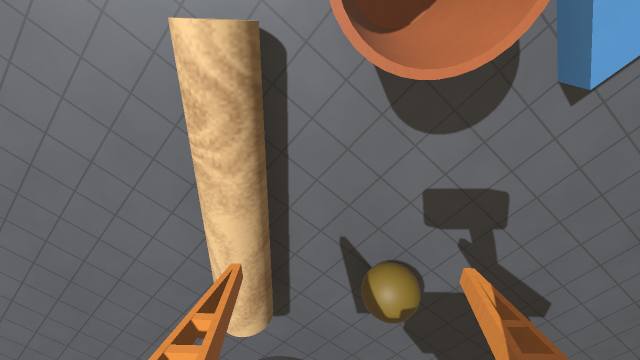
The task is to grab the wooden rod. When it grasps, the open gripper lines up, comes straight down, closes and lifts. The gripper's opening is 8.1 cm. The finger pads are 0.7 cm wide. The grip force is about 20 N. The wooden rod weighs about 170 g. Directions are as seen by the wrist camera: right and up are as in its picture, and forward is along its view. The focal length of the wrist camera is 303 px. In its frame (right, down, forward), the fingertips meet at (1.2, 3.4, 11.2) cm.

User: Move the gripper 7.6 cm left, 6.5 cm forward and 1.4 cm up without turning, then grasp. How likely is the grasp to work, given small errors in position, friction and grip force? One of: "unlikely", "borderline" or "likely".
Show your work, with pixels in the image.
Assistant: Open fingertips: (140, 214) and (278, 216)
Their height above the table: 3.9 cm
Way in: clear.
The fingers overlap it by 0.2 cm from their tips.
They meet a corner or a slope.
That's too steep for friction to hold.
Answer: unlikely

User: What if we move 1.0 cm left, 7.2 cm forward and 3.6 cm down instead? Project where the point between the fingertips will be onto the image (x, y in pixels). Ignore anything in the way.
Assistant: (322, 296)

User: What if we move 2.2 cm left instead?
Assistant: (292, 272)

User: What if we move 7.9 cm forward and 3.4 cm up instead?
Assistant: (338, 181)

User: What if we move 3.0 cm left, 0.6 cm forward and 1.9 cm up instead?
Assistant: (272, 220)
